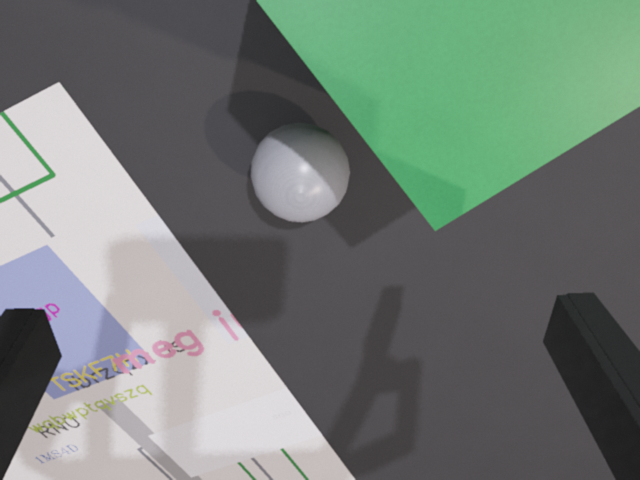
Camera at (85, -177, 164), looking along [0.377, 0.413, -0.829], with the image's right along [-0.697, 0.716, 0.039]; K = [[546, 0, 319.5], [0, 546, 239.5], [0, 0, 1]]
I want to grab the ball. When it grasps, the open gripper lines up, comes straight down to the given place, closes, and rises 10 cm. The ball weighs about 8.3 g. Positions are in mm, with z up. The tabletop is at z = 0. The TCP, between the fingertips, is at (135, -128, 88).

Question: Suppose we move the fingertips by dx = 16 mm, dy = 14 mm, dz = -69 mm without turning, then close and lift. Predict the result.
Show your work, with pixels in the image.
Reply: Open fingertips: (148, 226) and (443, 220)
Their height above the table: 19 mm
Way in: clear.
The fingers overlap it by 7 mm from their tips.
They meet a corner or a slope.
That's too steep for friction to hold.
Answer: It slips out as the fingers close.

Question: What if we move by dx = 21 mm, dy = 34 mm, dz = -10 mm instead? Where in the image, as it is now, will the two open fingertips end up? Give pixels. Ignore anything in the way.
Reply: (154, 423) and (534, 410)

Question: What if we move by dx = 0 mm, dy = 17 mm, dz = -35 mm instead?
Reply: (166, 270) and (531, 260)
